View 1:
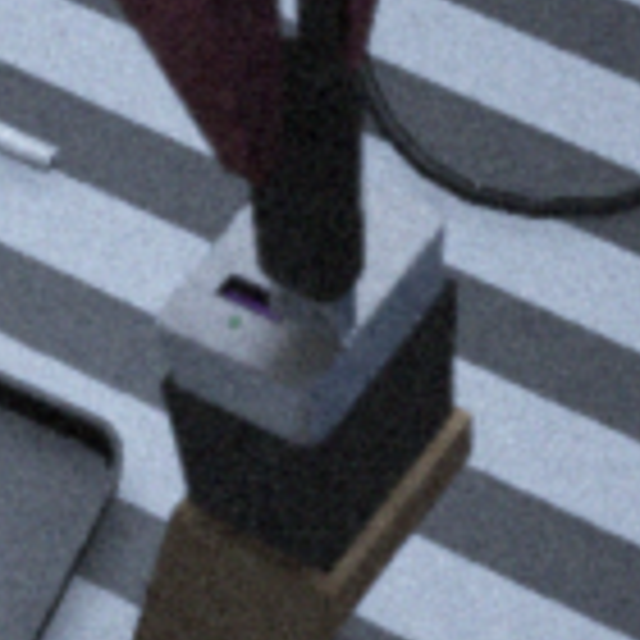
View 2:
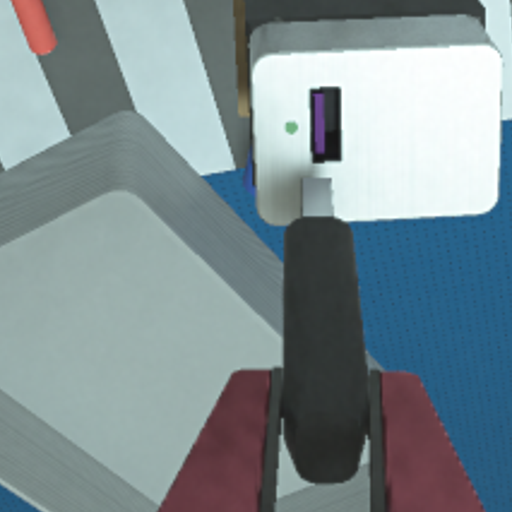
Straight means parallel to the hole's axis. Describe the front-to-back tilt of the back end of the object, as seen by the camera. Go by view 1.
Leaning toward the camera
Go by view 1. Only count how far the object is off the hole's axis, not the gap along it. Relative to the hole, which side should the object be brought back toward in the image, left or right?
Left
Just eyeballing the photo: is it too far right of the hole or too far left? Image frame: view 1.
It's too far right.
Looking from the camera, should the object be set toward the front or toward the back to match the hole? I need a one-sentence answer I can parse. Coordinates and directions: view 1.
It should be set toward the back.
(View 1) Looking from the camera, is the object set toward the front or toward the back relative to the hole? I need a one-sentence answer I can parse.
It is set toward the front.
